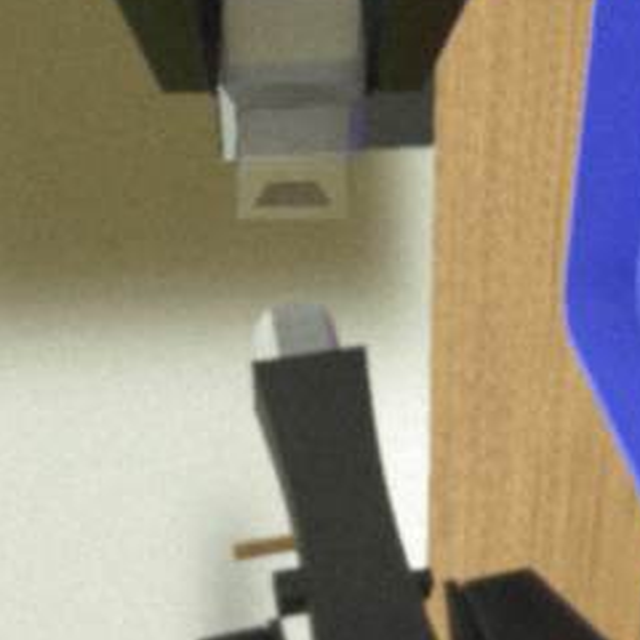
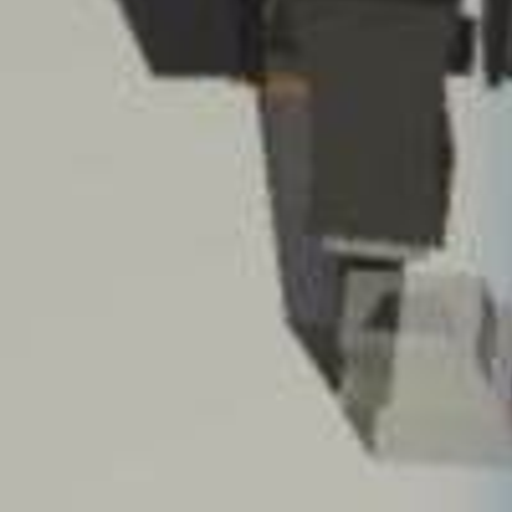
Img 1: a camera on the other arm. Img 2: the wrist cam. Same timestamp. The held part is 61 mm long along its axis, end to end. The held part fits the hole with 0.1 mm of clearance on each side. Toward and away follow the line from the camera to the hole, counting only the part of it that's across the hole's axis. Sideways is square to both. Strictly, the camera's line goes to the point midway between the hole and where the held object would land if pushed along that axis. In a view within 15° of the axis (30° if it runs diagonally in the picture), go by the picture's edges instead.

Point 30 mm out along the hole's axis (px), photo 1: [294, 490]
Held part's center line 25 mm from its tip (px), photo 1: [356, 583]
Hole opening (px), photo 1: [292, 194]

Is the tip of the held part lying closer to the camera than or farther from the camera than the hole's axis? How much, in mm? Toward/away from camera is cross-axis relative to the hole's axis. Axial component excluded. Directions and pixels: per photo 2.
0.0 mm
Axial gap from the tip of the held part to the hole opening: 13.3 mm
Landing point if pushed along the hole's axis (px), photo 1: [292, 194]
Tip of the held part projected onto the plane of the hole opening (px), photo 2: [411, 312]

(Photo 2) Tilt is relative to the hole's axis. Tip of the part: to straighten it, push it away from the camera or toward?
Toward

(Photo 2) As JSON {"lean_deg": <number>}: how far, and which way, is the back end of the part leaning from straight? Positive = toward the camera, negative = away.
{"lean_deg": 4}
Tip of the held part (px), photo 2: [378, 237]
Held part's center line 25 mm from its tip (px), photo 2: [378, 44]
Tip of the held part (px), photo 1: [293, 313]
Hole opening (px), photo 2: [411, 311]

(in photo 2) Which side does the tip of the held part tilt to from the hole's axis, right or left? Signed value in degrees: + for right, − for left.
-9

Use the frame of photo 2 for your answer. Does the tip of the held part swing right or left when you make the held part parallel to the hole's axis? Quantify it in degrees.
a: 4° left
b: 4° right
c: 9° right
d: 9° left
c
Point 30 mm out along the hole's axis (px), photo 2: [328, 119]
